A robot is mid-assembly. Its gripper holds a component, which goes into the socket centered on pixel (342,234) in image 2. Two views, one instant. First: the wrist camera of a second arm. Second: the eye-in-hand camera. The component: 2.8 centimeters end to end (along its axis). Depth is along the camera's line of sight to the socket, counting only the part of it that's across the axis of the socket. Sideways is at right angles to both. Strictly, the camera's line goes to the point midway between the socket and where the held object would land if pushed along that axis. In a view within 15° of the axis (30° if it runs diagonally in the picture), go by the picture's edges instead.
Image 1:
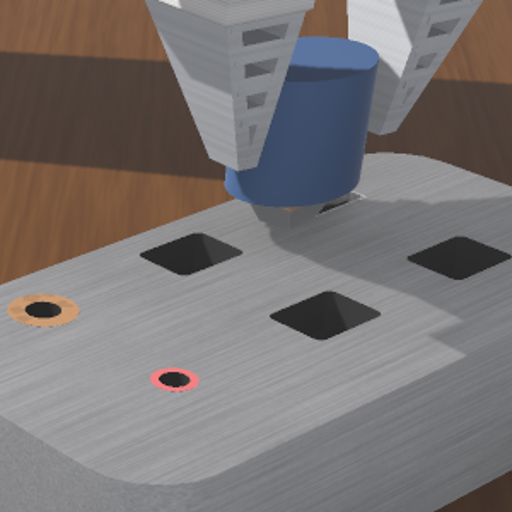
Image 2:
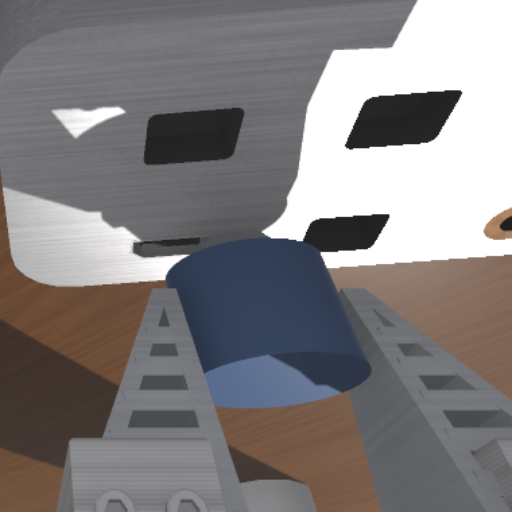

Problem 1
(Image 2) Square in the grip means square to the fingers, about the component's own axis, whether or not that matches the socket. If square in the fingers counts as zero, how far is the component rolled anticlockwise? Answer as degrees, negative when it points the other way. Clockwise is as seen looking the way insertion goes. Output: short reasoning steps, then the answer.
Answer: Across its tip, its midline runs from (209, 244) to (255, 238)
Square in the fingers, that would run from (210, 241) to (254, 241)
So it's rolled about 12° anticlockwise
So: 12
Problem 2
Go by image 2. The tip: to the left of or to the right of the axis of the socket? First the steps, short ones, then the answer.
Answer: Tip at (232, 241), socket at (342, 234)
Gap along the axis ≈ 0.8 mm
Pushed straight in, it lands at (231, 238)
Its miss has a component of 103.4 px to the left
Scale that way ≈ 5.68 px/mm
Offset = 103.4 / 5.68 = 18.2 mm
So: left
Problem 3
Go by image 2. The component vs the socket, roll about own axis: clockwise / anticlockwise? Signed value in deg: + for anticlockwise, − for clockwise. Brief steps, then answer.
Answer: Across its tip, its midline runs from (209, 244) to (255, 238)
Matched to the socket, that would run from (210, 242) to (255, 240)
So it's rolled about 7° anticlockwise
So: 7
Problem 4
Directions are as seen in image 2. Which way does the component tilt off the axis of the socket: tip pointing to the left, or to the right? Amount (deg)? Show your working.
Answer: Tip at (232, 241)
20 mm back along its center line: (263, 337)
If it were straight, that would be at (267, 337)
The difference has a component of 4.0 px to the left
At about 6.33 px/mm, that's 4.0 / 6.33 = 0.6 mm
Its rear end leans asin(0.6 / 20) = 2° that way, so its tip points to the right
So: 2° right
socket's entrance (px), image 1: (191, 253)
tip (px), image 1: (287, 218)
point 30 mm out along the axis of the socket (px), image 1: (205, 77)
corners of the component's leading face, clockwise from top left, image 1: (258, 219), (286, 207), (316, 217), (287, 230)
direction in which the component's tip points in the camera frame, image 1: [-0.01, 0.85, 0.52]
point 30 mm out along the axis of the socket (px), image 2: (423, 386)
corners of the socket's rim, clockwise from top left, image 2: (311, 219), (392, 212), (371, 249), (296, 254)
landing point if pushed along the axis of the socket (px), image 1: (286, 222)
